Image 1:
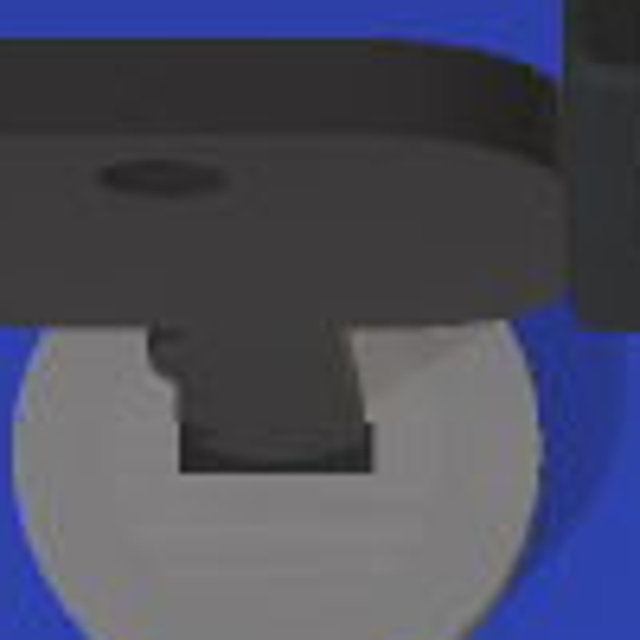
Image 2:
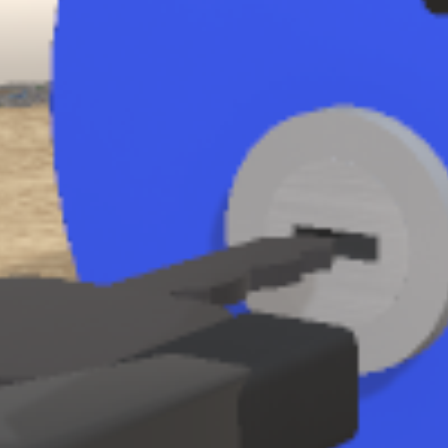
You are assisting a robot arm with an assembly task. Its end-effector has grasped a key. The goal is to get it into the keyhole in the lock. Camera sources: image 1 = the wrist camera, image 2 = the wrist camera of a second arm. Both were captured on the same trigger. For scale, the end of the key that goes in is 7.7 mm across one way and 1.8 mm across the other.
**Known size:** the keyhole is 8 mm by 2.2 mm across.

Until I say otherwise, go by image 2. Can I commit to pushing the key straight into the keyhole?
Yes. It's lined up and straight, so slide it straight in.
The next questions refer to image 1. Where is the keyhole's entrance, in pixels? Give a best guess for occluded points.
(276, 448)
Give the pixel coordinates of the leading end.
(273, 437)
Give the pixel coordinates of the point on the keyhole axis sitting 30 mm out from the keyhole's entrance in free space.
(209, 265)
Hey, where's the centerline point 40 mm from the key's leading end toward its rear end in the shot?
(175, 167)
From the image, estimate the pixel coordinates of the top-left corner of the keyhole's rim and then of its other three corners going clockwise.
(178, 421), (375, 421), (374, 474), (177, 474)
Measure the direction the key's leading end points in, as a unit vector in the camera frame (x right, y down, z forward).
[0.00, 0.14, 0.99]
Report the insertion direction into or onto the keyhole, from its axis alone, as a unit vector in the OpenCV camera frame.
[0.00, 0.14, 0.99]
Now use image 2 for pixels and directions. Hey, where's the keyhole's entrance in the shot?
(335, 243)
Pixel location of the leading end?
(321, 248)
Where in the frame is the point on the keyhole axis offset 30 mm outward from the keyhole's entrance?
(105, 317)
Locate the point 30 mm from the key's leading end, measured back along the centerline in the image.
(86, 323)
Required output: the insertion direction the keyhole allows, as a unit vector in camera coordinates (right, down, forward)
[0.63, -0.17, 0.76]
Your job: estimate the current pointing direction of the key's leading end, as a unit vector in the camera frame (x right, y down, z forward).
[0.63, -0.17, 0.76]
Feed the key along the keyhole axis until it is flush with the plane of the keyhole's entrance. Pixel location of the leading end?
(335, 243)
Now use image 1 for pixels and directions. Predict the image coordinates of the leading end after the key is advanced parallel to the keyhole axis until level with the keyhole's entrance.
(277, 448)
